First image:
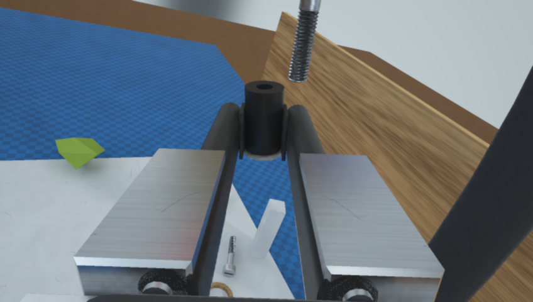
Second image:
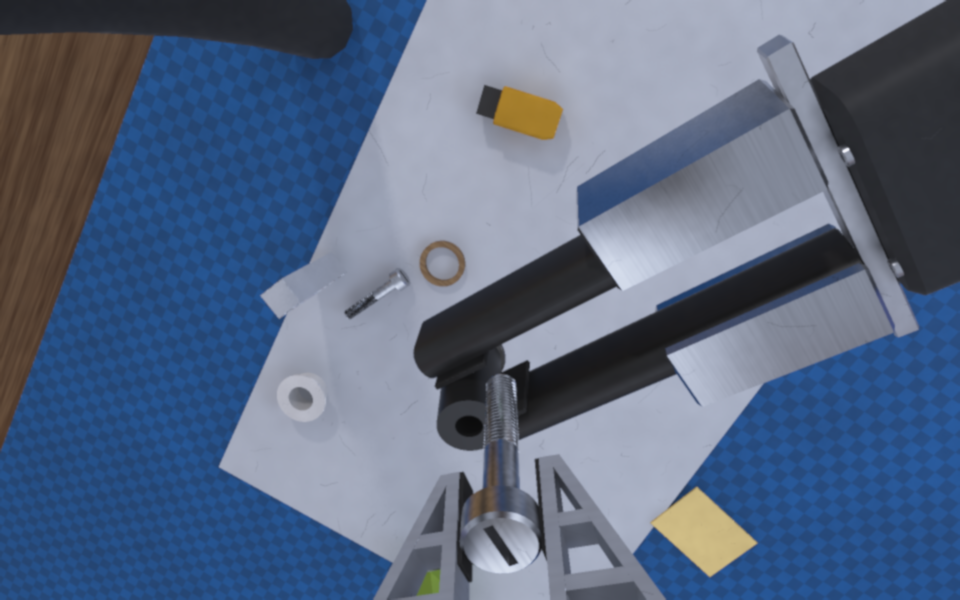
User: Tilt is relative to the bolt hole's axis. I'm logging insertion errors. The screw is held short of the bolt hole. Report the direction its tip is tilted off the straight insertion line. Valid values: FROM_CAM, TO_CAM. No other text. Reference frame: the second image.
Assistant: FROM_CAM

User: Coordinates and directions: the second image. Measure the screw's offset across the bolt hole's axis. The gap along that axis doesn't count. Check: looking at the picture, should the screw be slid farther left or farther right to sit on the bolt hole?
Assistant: Farther left

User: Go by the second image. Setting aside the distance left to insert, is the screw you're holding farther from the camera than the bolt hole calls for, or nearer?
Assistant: Nearer
